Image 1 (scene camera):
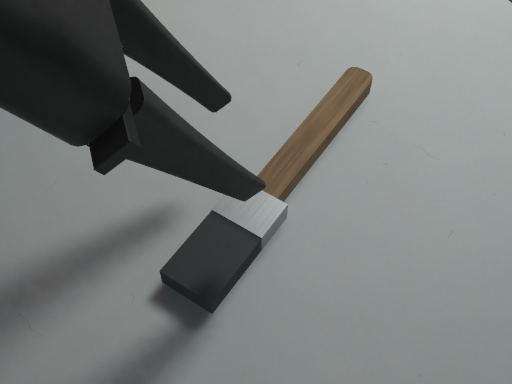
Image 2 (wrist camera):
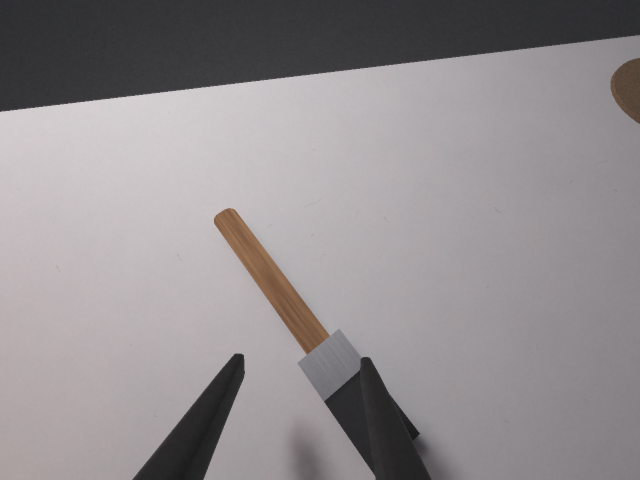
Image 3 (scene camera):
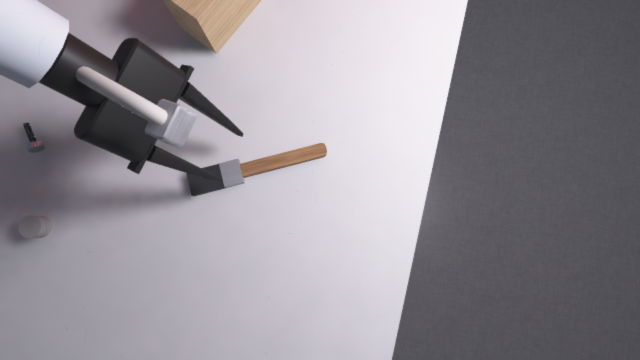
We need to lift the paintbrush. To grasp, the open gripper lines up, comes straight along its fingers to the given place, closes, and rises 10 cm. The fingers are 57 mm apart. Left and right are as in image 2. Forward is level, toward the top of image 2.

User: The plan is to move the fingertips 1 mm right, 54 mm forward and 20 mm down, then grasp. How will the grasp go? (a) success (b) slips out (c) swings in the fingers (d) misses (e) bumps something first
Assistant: d

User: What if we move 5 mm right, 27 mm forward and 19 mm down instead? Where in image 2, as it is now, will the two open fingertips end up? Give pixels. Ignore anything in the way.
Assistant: (264, 314) and (361, 317)

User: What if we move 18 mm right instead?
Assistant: (280, 364) and (396, 368)
